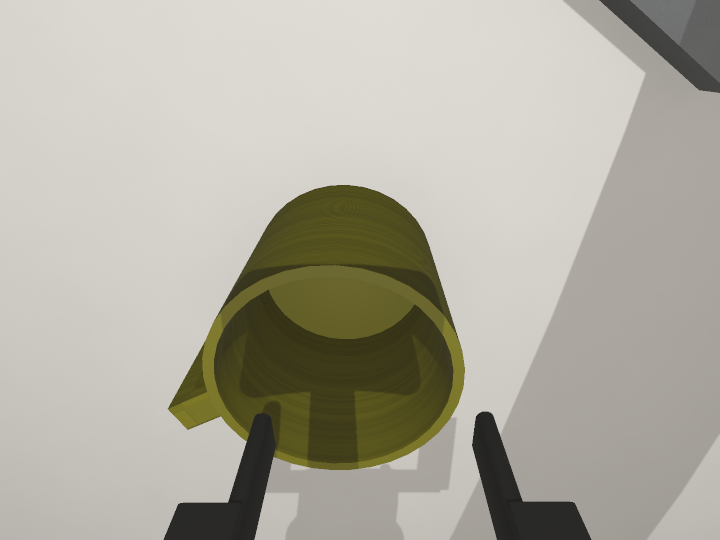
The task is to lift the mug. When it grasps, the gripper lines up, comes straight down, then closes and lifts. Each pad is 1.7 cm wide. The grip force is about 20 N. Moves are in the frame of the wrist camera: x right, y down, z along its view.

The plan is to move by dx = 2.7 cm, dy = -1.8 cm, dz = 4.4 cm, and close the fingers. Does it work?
Yes

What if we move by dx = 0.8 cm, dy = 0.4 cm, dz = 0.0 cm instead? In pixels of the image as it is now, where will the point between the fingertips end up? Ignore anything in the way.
(396, 439)

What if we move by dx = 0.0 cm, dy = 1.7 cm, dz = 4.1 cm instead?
(370, 434)

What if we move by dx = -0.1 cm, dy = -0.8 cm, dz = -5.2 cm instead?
(376, 482)

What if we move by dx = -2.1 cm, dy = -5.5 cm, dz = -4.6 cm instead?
(283, 251)
